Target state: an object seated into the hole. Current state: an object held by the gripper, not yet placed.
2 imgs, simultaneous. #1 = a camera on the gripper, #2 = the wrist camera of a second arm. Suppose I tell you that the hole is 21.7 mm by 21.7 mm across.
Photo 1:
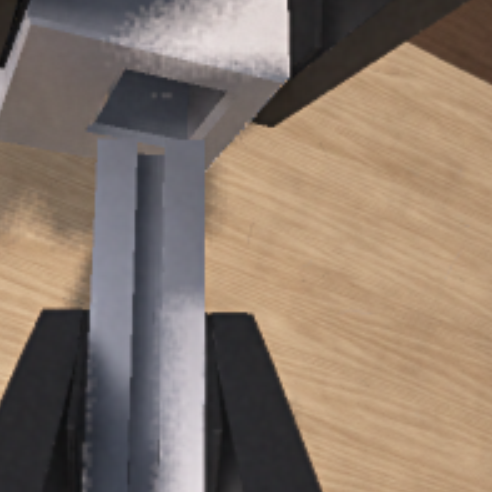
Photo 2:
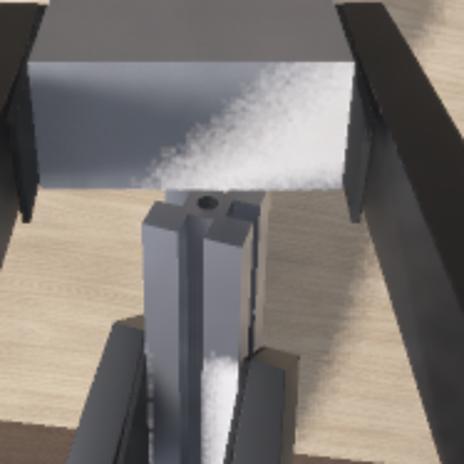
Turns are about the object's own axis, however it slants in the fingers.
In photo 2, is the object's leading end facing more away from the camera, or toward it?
toward
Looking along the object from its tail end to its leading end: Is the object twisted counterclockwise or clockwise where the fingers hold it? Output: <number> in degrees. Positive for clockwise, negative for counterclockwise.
0
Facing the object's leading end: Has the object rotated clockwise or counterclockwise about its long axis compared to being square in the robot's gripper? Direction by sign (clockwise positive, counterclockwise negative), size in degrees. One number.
0
